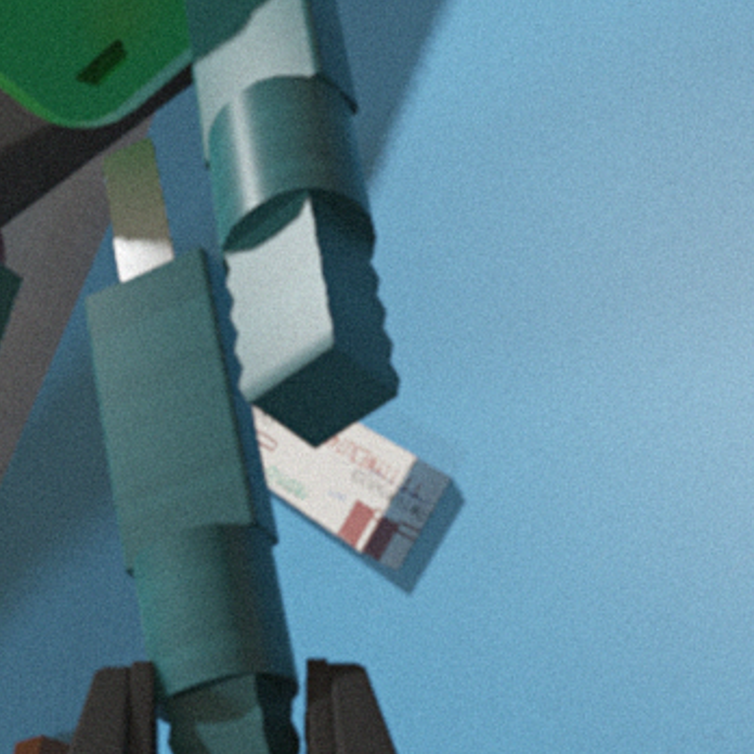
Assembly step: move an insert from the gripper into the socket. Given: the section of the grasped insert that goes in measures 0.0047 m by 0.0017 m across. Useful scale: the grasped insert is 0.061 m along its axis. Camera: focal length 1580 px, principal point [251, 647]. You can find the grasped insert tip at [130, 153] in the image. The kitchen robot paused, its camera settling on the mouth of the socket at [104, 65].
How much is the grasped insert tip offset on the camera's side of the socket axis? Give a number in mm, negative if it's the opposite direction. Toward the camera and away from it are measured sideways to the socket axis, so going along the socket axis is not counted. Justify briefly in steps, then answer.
Tip at [130, 153], socket at [104, 65]
Gap along the axis ≈ 7.2 mm
Pushed straight in, it lands at [126, 96]
Its miss has a component of 31.6 px farther from the camera
Scale that way ≈ 10.56 px/mm
Offset = 31.6 / 10.56 = 3.0 mm
Answer: -3.0

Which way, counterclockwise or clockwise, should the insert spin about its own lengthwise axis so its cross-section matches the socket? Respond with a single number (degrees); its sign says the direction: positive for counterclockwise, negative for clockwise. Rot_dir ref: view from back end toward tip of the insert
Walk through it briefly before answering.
Across its tip, its midline runs from [105, 165] to [156, 141]
Matched to the socket, that would run from [110, 168] to [151, 137]
So it's rolled about 15° clockwise
Answer: +15

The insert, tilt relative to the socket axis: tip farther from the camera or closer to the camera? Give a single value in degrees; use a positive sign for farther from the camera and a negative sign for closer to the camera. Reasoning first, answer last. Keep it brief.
Tip at [130, 153]
50 mm back along its center line: [233, 732]
If it were straight, that would be at [172, 673]
The difference has a component of 76.0 px farther from the camera
At about 8.25 px/mm, that's 76.0 / 8.25 = 9.2 mm
Its back end leans asin(9.2 / 50) = 11° that way, so its tip points closer to the camera
Answer: -11

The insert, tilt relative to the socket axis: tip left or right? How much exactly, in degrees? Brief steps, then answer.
Tip at [130, 153]
50 mm back along its center line: [233, 732]
If it were straight, that would be at [172, 673]
The difference has a component of 60.2 px right
At about 15.43 px/mm, that's 60.2 / 15.43 = 3.9 mm
Its back end leans asin(3.9 / 50) = 4° that way, so its tip points left
Answer: 4 degrees left

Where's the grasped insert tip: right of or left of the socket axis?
right

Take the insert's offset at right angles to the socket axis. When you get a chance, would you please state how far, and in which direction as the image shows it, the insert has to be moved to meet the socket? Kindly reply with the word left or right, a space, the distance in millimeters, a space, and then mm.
left 1.6 mm

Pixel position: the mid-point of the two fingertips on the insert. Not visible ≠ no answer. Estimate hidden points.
[230, 694]

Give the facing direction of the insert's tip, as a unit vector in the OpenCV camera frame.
[-0.17, -0.90, 0.39]

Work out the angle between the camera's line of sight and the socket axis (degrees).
35

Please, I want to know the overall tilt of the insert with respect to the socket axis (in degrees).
12
